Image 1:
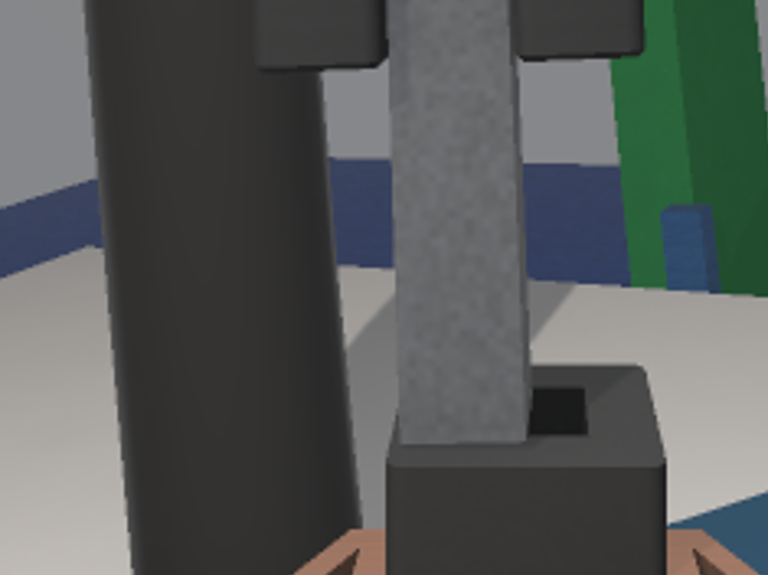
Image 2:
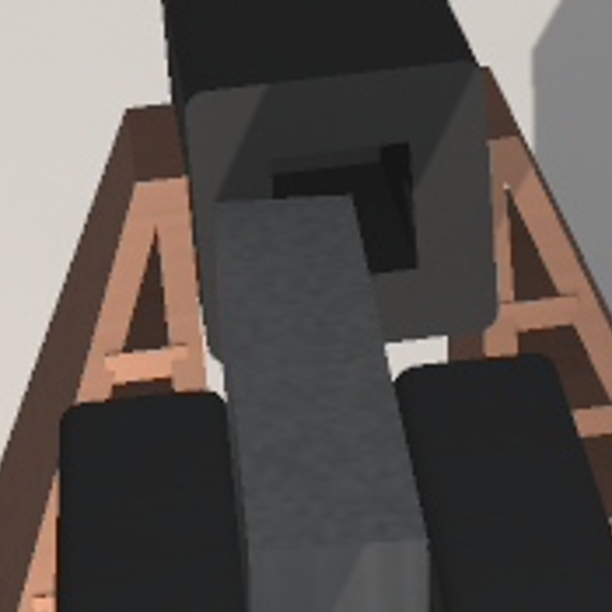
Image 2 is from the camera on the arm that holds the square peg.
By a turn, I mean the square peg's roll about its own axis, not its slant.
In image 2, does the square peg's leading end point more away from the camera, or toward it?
Away
